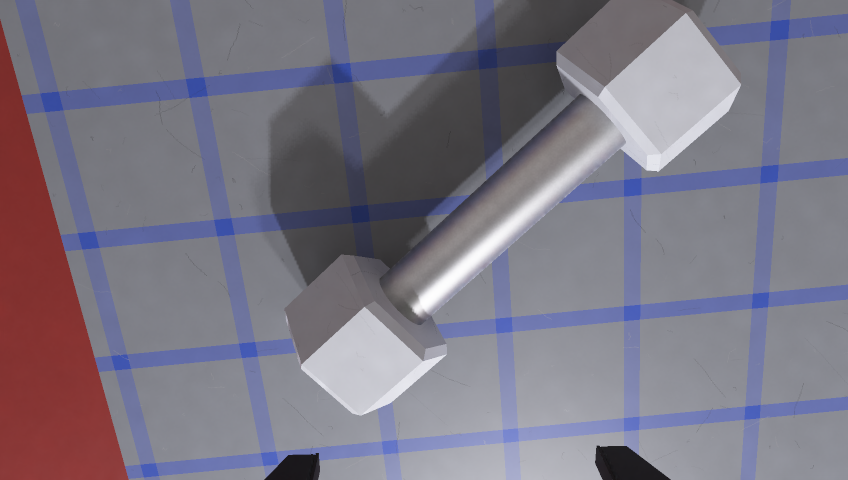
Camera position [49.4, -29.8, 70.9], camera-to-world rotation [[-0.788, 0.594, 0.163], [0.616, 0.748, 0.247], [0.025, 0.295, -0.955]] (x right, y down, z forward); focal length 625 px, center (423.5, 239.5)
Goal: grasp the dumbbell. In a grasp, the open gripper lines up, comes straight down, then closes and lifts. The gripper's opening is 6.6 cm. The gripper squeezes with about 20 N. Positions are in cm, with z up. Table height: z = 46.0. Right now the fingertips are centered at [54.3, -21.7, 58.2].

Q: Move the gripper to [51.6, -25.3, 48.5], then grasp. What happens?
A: A finger hits the dumbbell on the way in.

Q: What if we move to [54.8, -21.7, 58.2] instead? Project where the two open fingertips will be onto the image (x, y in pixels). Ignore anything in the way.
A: [301, 474] and [576, 466]

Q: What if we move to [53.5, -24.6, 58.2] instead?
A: [261, 358] and [554, 351]

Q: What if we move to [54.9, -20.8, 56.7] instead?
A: [330, 462] and [577, 455]

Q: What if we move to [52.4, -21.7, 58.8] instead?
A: [377, 434] and [669, 426]

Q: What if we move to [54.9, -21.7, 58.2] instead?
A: [299, 476] and [573, 468]

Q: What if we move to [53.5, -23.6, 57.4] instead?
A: [296, 372] and [570, 366]
